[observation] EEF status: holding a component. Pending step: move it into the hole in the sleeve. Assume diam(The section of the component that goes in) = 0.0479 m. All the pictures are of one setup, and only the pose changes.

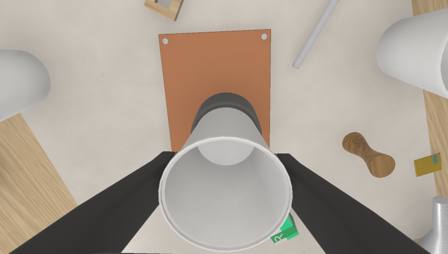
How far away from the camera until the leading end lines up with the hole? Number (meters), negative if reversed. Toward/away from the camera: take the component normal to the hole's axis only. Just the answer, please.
-0.0009

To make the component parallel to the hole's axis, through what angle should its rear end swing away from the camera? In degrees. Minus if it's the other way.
0
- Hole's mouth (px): (226, 136)
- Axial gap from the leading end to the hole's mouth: 0.0003 m

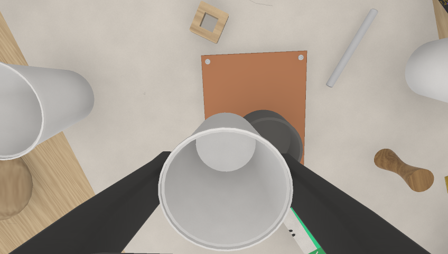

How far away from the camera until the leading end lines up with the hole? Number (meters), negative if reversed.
0.0156

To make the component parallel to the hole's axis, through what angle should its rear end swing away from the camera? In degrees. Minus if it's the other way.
0
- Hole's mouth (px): (268, 151)
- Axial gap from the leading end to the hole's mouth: 0.0041 m
